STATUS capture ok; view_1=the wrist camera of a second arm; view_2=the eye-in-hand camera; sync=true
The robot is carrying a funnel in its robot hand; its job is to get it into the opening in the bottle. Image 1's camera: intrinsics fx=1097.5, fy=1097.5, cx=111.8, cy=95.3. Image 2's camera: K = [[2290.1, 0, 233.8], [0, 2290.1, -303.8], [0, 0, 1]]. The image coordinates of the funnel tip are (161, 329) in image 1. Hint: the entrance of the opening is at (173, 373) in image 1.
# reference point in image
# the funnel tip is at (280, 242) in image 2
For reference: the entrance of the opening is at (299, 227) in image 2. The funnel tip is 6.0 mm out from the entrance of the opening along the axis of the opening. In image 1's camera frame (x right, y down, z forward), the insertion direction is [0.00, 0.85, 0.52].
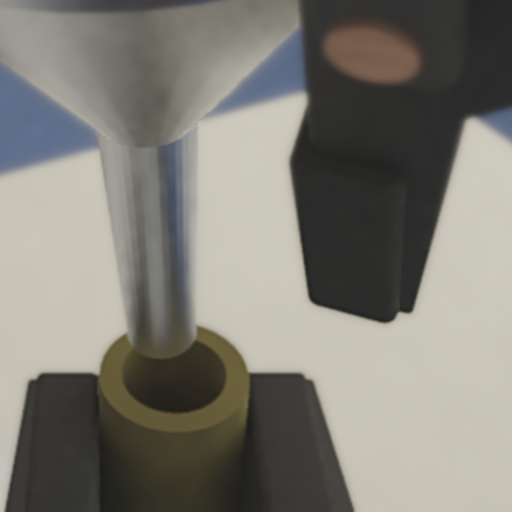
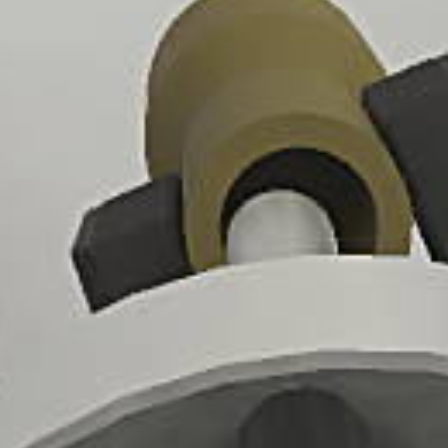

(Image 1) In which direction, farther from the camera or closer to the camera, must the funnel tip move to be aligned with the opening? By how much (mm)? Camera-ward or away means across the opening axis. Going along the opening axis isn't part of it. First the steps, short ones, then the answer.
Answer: Image 1: tip at (161, 329), opening at (173, 373)
Image 2: tip at (280, 242), opening at (299, 227)
Let g be the gap along the axis, d the offset away from image 1's camera, and s the offset to the right in image 1
s ≈ -1.6 mm
In image 1 it looks 4.7 mm out along the axis: 0.7 g + 0.71 d + 0.01 s = 4.7
In image 2 it looks 0.7 mm out along the axis: 0.21 g - 0.98 d - 0.07 s = 0.7
Solving: g = 6.0 mm, d = 0.7 mm
=> Closer, 0.7 mm

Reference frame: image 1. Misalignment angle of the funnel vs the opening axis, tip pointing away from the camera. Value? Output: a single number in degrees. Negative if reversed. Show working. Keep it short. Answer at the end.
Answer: Tip at (161, 329)
30 mm back along its center line: (147, 133)
If it were straight, that would be at (168, 104)
The difference has a component of 26.3 px closer to the camera
At about 5.57 px/mm, that's 26.3 / 5.57 = 4.7 mm
Its tail end leans asin(4.7 / 30) = 9° that way, so its tip points farther from the camera
=> 9

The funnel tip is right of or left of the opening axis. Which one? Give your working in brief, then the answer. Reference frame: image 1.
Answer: Tip at (161, 329), opening at (173, 373)
Gap along the axis ≈ 6.0 mm
Pushed straight in, it lands at (160, 368)
Its miss has a component of 13.7 px left
Scale that way ≈ 8.68 px/mm
Offset = 13.7 / 8.68 = 1.6 mm
=> Left
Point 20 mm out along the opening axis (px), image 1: (179, 236)
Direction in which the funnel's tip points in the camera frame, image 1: [0.07, 0.76, 0.65]
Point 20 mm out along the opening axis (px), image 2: (316, 289)
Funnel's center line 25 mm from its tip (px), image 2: (297, 395)
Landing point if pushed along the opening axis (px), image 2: (276, 225)

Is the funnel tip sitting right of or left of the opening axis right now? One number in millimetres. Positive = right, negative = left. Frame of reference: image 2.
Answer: -1.7

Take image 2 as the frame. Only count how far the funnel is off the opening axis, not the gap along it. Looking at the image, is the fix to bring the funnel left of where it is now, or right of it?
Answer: The fix is to bring it right.
